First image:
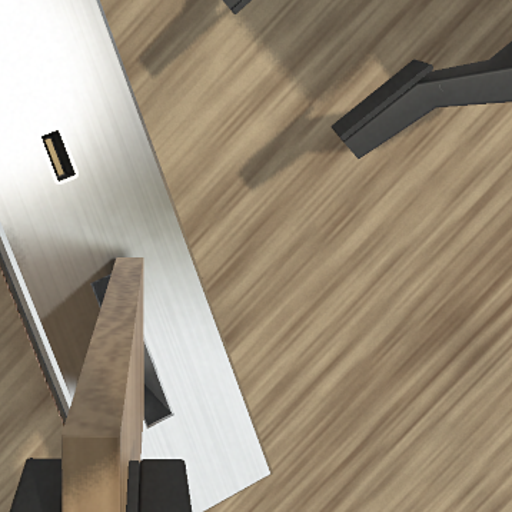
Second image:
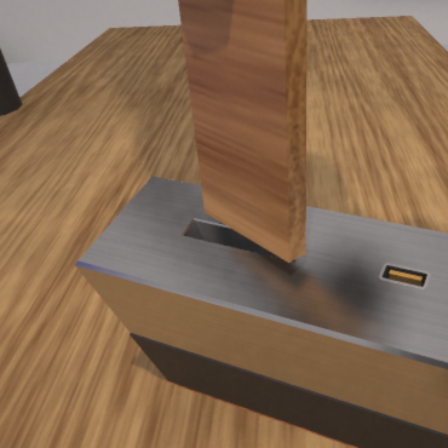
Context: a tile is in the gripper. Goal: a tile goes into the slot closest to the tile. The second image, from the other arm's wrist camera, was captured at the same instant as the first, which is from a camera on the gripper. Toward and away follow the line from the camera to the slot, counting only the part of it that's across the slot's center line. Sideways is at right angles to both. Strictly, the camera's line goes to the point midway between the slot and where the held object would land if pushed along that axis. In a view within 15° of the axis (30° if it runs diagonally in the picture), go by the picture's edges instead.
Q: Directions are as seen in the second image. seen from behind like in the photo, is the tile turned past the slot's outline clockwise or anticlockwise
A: clockwise
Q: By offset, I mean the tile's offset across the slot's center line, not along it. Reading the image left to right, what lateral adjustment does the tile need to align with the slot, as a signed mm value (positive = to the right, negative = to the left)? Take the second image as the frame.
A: -4.0 mm
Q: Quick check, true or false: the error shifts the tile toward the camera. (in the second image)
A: True
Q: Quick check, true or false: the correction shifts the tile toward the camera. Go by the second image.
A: False
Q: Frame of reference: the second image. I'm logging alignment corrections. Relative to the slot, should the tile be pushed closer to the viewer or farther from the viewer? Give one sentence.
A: It should be pushed farther from the viewer.
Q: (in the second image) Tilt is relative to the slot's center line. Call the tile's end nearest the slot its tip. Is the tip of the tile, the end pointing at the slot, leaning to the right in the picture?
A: No
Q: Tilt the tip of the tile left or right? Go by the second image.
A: Right
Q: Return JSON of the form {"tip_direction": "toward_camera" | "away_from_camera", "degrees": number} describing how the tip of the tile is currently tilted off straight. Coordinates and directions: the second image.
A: {"tip_direction": "toward_camera", "degrees": 12}
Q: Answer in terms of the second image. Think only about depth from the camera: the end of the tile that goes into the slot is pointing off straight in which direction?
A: Toward the camera
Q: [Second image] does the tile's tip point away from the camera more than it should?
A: no
